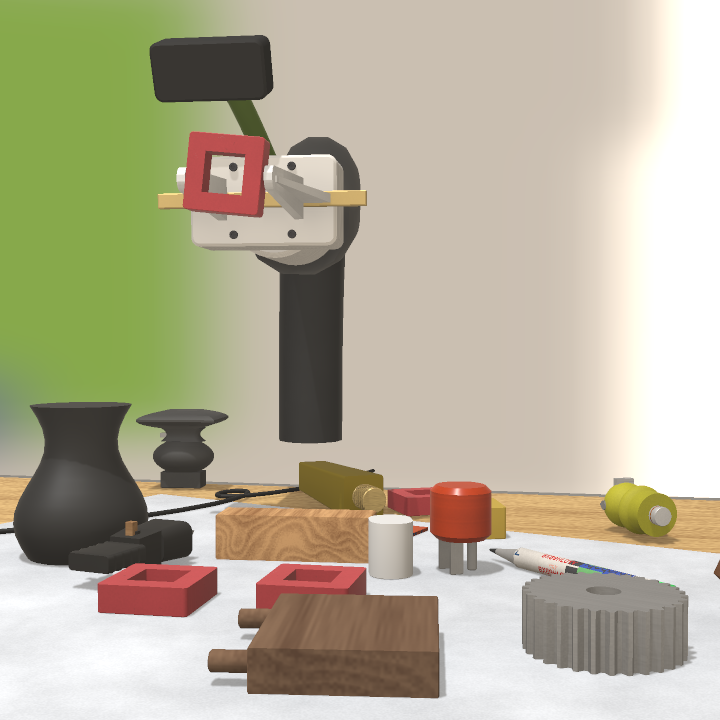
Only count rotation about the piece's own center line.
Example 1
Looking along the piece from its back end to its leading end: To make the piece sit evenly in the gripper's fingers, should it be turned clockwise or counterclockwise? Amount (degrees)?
6 degrees clockwise
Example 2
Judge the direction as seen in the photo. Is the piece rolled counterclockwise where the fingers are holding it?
No
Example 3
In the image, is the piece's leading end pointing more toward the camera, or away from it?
Toward
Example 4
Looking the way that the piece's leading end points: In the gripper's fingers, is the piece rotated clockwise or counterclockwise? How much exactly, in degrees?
6 degrees counterclockwise
